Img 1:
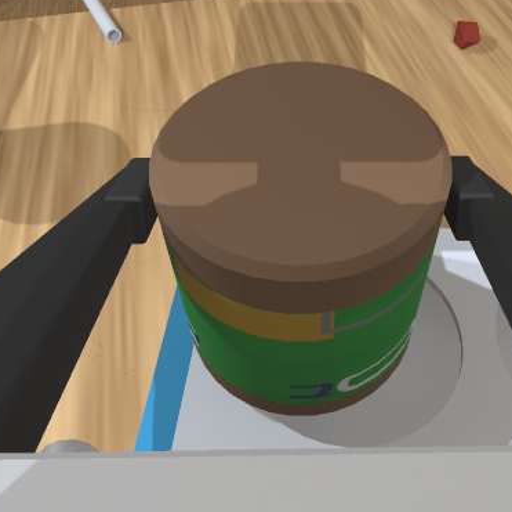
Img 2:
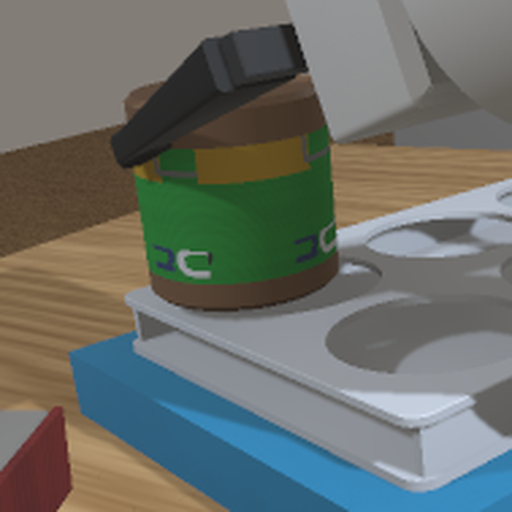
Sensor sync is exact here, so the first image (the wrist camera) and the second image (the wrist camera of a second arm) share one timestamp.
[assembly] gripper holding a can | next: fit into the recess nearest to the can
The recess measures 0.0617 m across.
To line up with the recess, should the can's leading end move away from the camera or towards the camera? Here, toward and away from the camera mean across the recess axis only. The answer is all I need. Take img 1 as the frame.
Towards

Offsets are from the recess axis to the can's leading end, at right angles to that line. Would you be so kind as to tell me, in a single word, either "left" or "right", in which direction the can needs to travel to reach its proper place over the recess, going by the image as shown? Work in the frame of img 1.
right

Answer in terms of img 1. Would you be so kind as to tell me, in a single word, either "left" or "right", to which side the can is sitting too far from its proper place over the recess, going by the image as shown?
left

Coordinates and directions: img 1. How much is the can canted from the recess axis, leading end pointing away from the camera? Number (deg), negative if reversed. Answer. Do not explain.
2.5

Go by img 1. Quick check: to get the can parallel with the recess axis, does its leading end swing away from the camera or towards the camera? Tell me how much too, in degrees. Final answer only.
Towards, 2.5°
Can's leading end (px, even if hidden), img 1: [302, 309]
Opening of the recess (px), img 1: [349, 333]
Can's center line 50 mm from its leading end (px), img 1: [301, 188]
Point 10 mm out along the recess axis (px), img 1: [351, 313]
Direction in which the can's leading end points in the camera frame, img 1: [-0.01, 0.68, 0.74]
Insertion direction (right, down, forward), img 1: [-0.01, 0.71, 0.71]
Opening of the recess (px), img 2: [289, 283]
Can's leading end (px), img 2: [246, 279]
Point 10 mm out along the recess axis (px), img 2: [286, 254]
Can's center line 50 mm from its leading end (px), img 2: [229, 126]
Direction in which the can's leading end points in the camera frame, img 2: [0.05, 0.94, 0.35]
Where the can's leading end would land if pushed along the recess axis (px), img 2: [248, 291]
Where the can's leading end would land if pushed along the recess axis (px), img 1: [302, 317]

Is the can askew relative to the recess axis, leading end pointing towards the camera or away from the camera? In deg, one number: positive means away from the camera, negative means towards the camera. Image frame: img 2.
2.0

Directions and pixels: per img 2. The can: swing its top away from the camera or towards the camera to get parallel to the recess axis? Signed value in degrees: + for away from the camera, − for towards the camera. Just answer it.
2.0

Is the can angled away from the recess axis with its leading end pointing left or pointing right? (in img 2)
Left
